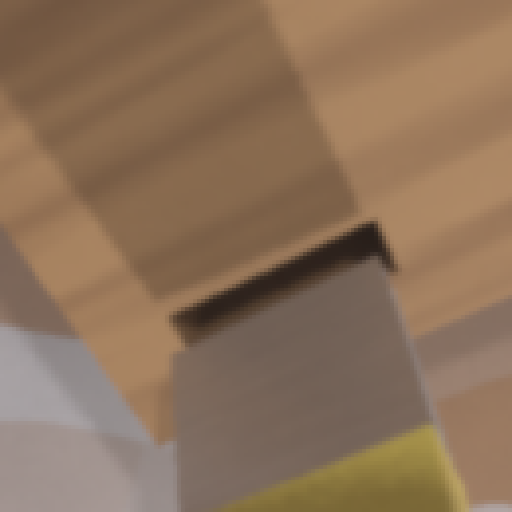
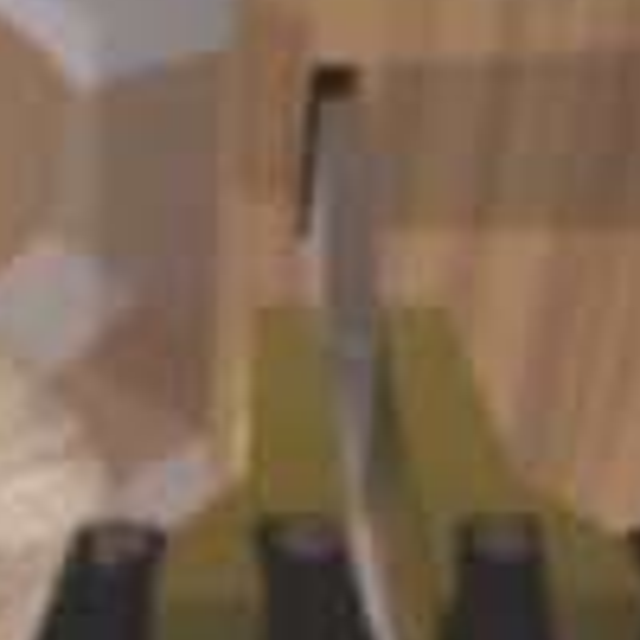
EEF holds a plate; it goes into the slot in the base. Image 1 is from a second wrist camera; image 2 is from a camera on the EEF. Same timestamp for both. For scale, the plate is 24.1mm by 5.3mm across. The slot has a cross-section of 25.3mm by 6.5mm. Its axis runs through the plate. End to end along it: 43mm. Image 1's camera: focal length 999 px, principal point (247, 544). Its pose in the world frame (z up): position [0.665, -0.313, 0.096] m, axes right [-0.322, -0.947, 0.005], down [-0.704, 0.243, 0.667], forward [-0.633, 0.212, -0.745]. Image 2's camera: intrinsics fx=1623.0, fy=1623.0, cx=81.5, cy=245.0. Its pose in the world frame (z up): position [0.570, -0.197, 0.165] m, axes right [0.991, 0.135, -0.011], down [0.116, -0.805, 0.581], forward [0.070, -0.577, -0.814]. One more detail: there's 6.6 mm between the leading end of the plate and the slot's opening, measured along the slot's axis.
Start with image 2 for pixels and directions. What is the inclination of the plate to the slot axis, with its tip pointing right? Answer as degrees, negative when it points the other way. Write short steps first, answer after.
Tip at (336, 182)
30 mm back along its center line: (340, 345)
If it were straight, that would be at (369, 339)
The difference has a component of 30.0 px left
At about 9.56 px/mm, that's 30.0 / 9.56 = 3.1 mm
Its rear end leans asin(3.1 / 30) = 6° that way, so its tip points right
=> 6

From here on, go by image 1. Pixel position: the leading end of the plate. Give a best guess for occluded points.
(281, 324)

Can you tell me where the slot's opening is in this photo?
(280, 294)

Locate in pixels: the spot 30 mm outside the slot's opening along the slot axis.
(290, 456)

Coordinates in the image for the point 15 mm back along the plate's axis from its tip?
(298, 412)

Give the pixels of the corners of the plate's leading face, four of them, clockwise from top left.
(170, 353), (377, 254), (396, 294), (195, 388)

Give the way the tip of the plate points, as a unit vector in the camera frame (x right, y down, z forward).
[-0.08, -0.72, 0.69]

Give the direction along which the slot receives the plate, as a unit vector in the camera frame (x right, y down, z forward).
[0.00, -0.67, 0.74]

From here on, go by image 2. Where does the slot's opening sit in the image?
(330, 154)

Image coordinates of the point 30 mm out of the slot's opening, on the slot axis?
(361, 301)

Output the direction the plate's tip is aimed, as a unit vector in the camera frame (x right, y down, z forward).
[0.11, -0.61, 0.79]

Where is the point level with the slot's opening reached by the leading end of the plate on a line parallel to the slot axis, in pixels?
(330, 153)

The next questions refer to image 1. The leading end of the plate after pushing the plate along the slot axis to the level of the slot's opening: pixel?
(280, 294)
